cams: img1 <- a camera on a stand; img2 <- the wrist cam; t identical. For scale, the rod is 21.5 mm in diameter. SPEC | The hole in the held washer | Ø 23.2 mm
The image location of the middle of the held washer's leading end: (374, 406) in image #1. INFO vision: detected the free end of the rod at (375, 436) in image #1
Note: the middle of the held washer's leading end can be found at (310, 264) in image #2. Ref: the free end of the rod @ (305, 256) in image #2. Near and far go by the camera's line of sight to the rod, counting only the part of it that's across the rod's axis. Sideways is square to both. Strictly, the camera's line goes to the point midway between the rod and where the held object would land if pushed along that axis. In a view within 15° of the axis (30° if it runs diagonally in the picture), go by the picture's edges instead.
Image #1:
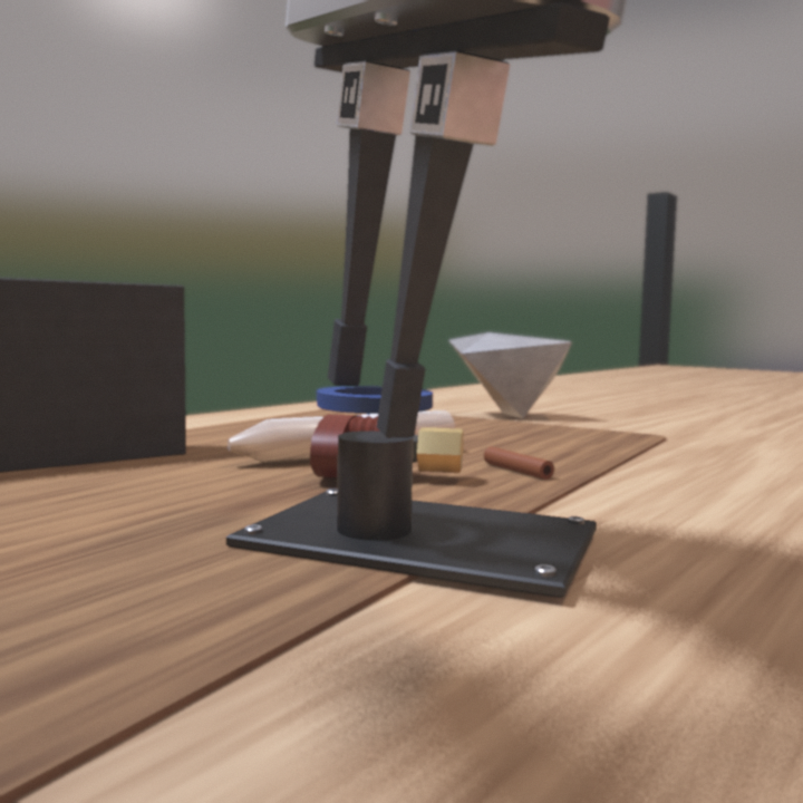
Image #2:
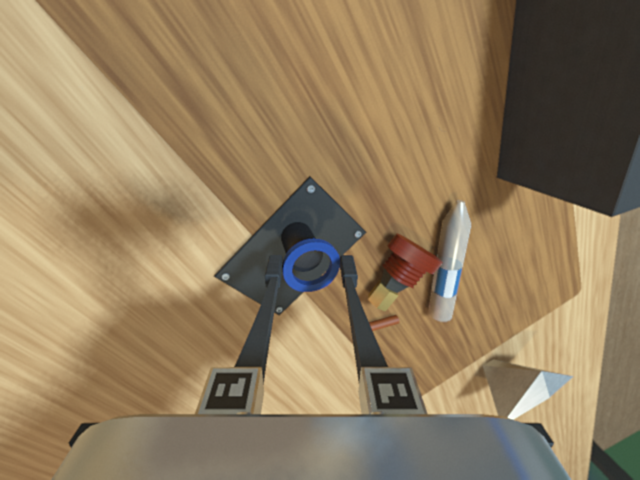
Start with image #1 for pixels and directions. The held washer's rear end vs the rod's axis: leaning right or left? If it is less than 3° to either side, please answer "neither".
neither

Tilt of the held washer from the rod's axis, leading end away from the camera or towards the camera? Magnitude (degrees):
0°
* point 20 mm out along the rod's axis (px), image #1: (376, 366)
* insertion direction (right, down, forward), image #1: [-0.02, 0.99, 0.10]
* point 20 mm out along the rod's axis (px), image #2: (314, 275)
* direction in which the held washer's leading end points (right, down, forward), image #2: [-0.25, -0.44, 0.86]
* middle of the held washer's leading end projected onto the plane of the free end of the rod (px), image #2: (307, 256)
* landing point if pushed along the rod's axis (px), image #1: (374, 436)
